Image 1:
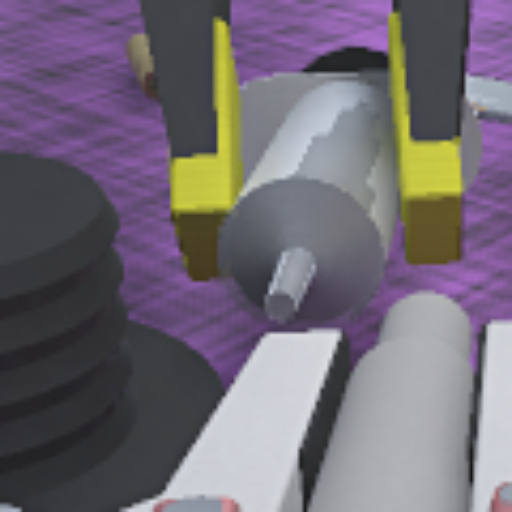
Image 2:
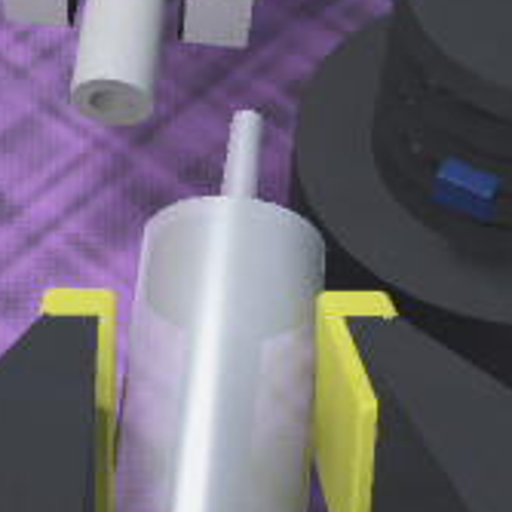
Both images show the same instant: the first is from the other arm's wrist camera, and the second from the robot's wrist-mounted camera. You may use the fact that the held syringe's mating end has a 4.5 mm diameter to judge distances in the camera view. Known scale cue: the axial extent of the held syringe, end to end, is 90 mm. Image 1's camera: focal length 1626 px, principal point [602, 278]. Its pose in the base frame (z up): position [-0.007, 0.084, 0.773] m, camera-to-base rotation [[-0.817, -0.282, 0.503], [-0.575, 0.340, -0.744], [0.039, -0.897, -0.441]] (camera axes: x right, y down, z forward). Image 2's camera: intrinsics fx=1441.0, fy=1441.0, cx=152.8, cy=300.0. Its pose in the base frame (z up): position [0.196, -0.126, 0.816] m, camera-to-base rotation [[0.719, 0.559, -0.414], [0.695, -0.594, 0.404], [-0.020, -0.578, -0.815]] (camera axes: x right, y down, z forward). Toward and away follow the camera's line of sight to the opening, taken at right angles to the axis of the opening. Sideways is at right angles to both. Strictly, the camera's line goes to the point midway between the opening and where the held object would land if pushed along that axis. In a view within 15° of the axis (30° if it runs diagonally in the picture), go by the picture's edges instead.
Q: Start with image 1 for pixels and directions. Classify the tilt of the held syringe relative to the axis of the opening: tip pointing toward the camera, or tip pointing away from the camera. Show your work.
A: Tip at [279, 306]
50 mm back along its center line: [330, 187]
If it were straight, that would be at [331, 202]
The difference has a component of 14.3 px toward the camera
At about 6.61 px/mm, that's 14.3 / 6.61 = 2.2 mm
Its back end leans asin(2.2 / 50) = 3° that way, so its tip points away from the camera
Final answer: Away

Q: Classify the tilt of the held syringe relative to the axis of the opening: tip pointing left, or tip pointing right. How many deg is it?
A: Right, 1 degree

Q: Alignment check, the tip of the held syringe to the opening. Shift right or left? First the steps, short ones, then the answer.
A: Tip at [279, 306], opening at [426, 335]
Gap along the axis ≈ 2.4 mm
Pushed straight in, it lands at [276, 313]
Its miss has a component of 149.5 px left
Scale that way ≈ 8.71 px/mm
Offset = 149.5 / 8.71 = 17.2 mm
Final answer: Right
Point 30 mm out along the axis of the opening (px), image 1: [441, 263]
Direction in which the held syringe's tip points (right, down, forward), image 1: [0.04, 0.33, -0.94]
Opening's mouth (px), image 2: [111, 103]
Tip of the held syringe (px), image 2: [247, 119]
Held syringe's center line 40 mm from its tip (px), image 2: [215, 418]
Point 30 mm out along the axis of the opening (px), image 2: [77, 319]
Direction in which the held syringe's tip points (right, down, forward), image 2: [0.12, -0.87, 0.47]
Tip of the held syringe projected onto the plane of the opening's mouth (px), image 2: [249, 102]
